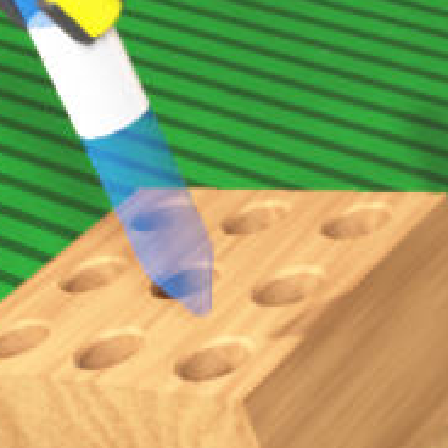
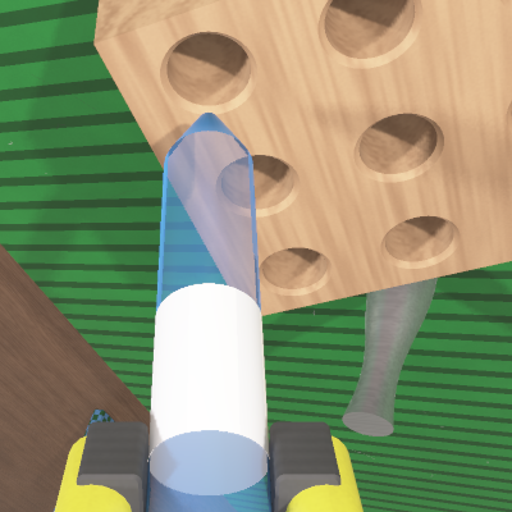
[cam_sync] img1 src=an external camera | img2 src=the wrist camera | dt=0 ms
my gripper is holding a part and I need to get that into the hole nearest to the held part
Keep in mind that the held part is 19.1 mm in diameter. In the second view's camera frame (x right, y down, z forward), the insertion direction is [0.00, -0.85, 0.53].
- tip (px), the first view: (203, 311)
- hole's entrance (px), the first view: (214, 358)
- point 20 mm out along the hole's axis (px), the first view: (192, 294)
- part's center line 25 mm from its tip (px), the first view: (167, 233)
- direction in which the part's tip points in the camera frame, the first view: [0.39, 0.81, 0.44]
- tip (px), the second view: (208, 121)
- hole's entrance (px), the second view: (208, 75)
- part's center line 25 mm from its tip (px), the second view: (208, 193)
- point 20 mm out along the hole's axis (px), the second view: (208, 134)
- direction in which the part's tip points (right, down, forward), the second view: [0.00, -0.79, 0.61]
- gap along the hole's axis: 14 mm
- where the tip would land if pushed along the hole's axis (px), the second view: (208, 81)
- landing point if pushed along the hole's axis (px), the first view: (218, 355)
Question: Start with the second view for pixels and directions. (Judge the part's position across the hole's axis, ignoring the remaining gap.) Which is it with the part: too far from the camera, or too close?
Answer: Too far from the camera, 2 mm.
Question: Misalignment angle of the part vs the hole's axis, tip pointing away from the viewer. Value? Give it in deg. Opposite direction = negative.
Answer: +5.7
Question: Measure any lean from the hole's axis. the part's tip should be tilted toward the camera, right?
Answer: yes
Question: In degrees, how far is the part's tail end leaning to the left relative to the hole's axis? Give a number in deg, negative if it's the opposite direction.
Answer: -0.1
